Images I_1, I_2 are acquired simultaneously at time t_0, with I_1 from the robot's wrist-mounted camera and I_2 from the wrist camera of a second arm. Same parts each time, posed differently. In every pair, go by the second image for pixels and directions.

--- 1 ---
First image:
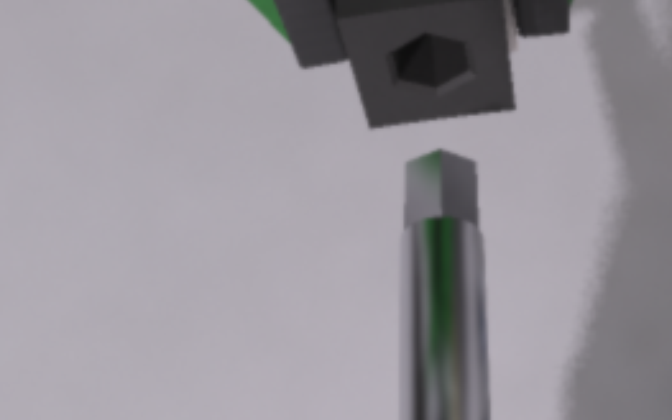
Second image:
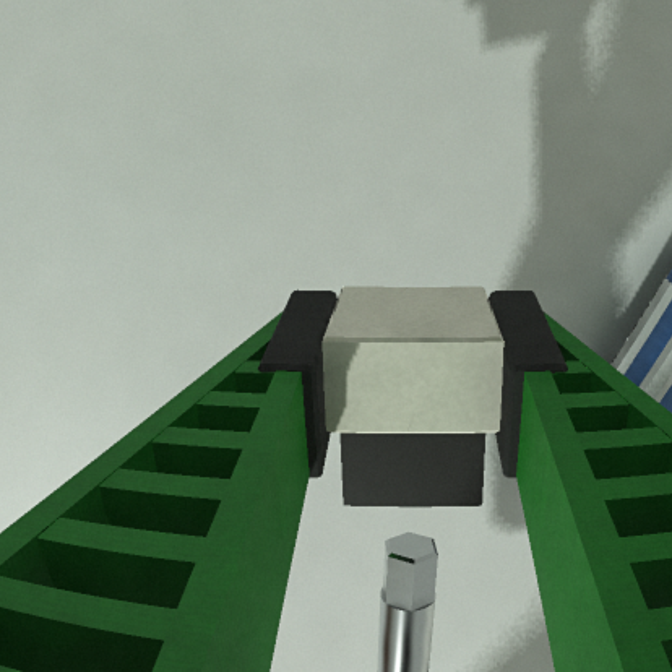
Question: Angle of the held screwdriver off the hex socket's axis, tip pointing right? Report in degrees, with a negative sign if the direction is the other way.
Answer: 3
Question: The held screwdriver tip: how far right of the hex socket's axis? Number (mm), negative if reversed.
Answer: -0.2
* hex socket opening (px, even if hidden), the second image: x=412, y=469
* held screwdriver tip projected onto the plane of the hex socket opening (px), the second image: x=411, y=463
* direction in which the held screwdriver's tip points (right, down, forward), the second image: [0.05, -0.99, -0.10]
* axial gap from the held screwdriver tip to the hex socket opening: 15.0 mm

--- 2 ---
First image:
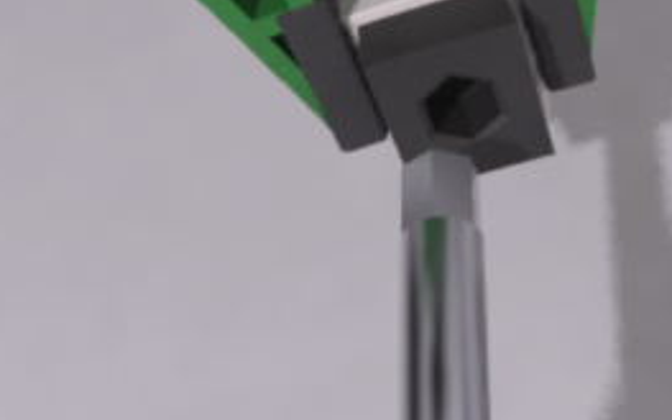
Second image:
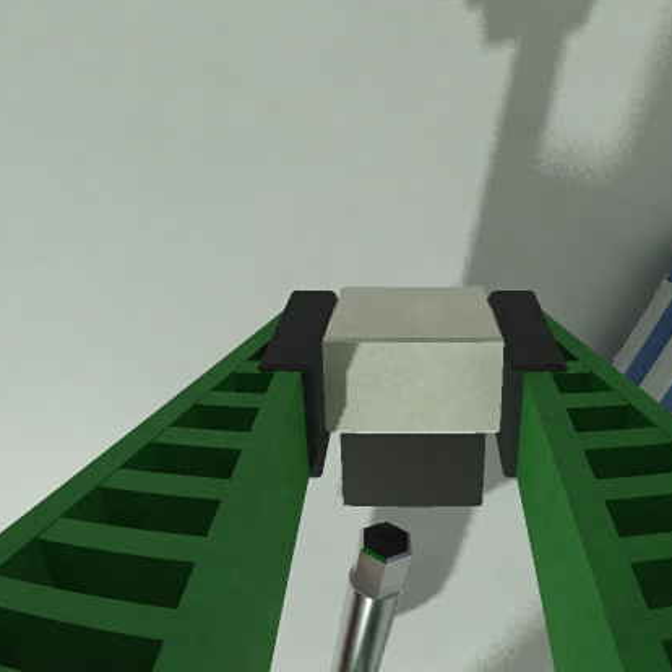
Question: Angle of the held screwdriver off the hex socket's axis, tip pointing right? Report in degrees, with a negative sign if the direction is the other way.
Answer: 9
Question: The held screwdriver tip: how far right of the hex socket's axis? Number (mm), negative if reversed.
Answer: -3.9
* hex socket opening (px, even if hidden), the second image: x=412, y=469
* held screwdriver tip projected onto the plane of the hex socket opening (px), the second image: x=384, y=471
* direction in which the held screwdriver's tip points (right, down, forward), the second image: [0.17, -0.92, -0.35]
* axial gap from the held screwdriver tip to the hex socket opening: 12.1 mm

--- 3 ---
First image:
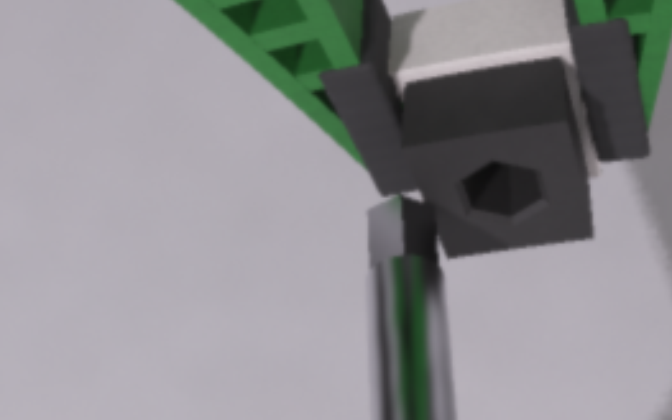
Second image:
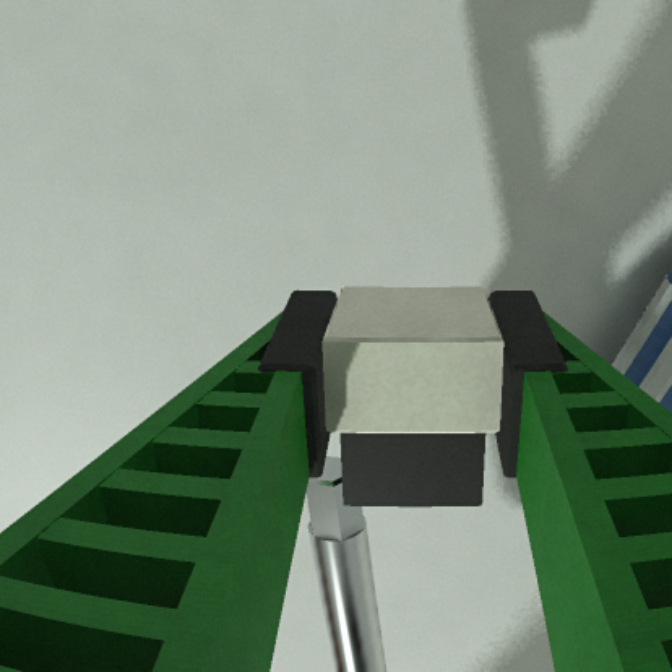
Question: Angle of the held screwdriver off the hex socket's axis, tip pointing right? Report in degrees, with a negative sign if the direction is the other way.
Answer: -4
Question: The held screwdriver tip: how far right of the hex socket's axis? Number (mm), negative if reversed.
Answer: -11.9
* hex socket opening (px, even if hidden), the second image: x=412, y=469
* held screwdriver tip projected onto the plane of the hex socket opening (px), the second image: x=328, y=465
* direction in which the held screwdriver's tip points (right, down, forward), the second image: [-0.07, -0.99, -0.13]
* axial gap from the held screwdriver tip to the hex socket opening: 0.4 mm

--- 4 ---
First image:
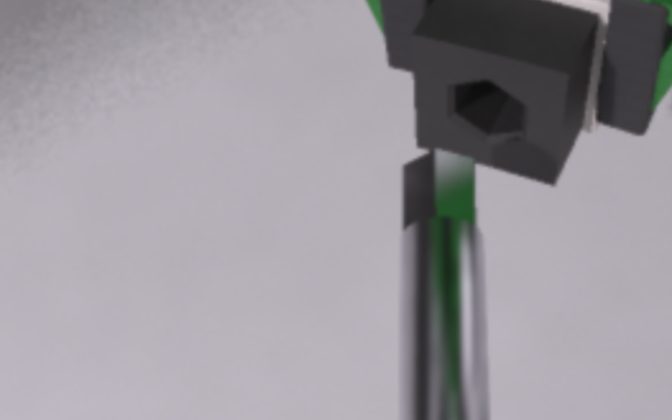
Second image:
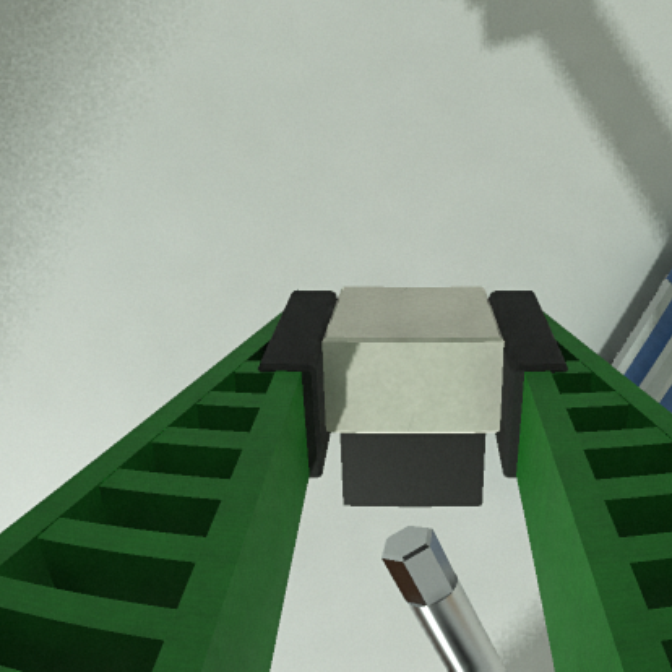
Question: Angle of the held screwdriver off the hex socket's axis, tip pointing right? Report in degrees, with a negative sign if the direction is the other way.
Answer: -22
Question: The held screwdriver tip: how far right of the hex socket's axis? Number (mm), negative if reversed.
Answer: -1.0
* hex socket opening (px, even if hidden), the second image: x=412, y=469
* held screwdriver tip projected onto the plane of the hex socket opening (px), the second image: x=405, y=474
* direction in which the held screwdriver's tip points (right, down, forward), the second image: [-0.37, -0.92, -0.12]
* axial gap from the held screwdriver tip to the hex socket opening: 11.8 mm
